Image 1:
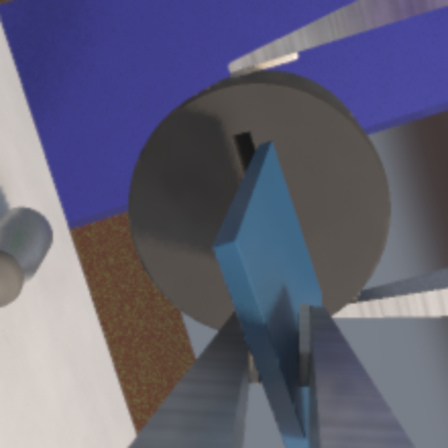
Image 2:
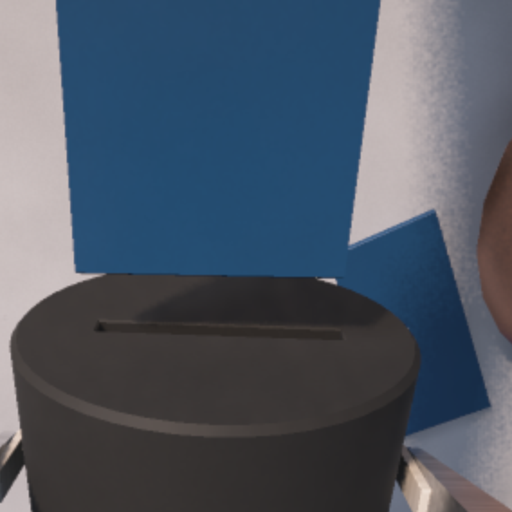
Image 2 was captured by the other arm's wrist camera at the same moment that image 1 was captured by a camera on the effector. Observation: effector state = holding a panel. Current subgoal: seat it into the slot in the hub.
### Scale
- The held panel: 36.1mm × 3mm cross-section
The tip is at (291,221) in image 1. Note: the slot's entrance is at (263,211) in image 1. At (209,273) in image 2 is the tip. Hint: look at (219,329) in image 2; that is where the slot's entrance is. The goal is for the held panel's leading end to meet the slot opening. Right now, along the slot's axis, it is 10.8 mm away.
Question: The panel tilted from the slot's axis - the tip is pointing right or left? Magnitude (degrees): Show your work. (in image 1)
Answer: Tip at (291,221)
50 mm back along its center line: (282,296)
If it were straight, that would be at (289,293)
The difference has a component of 6.3 px left
At about 6.32 px/mm, that's 6.3 / 6.32 = 1.0 mm
Its rear end leans asin(1.0 / 50) = 1° that way, so its tip points right
Final answer: Right, 1°

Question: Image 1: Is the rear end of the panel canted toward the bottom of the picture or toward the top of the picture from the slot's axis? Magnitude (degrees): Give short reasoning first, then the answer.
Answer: Tip at (291,221)
50 mm back along its center line: (282,296)
If it were straight, that would be at (289,293)
The difference has a component of 3.0 px toward the bottom of the picture
At about 5.98 px/mm, that's 3.0 / 5.98 = 0.5 mm
Its rear end leans asin(0.5 / 50) = 1° that way, so its tip points toward the top of the picture
Final answer: Down, 1°

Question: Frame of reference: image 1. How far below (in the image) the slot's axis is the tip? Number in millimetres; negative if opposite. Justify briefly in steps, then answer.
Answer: Tip at (291,221), slot at (263,211)
Gap along the axis ≈ 10.8 mm
Pushed straight in, it lands at (291,211)
Its miss has a component of 0.7 px toward the top of the picture
Scale that way ≈ 4.22 px/mm
Offset = 0.7 / 4.22 = 0.2 mm
Final answer: -0.2

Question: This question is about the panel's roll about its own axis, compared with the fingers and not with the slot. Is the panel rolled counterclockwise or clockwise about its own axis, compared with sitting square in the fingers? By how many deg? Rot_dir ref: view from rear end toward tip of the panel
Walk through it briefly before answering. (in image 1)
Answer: Across its tip, its midline runs from (284,223) to (297,219)
Square in the fingers, that would run from (284,221) to (298,221)
So it's rolled about 21° counterclockwise
Final answer: Counterclockwise, 21°

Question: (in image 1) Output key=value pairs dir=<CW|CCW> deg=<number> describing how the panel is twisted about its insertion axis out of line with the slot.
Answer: dir=CCW deg=2

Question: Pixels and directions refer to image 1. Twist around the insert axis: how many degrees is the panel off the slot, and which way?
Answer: 2°, counterclockwise
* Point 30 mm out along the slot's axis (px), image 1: (257,244)
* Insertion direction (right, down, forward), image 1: [0.06, -0.33, 0.94]
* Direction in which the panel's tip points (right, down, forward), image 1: [0.08, -0.34, 0.94]
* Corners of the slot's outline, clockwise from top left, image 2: (99,320), (340,328), (344,339), (95,330)
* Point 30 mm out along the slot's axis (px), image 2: (228,112)
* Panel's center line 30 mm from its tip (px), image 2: (217,13)
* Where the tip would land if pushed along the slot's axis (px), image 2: (207,346)

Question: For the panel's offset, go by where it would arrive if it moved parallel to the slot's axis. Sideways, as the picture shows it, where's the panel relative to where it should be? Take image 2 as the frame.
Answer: Too far left

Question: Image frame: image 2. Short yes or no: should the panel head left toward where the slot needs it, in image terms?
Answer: No

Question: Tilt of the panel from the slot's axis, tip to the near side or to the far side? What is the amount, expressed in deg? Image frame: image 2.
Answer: Near side, 1°
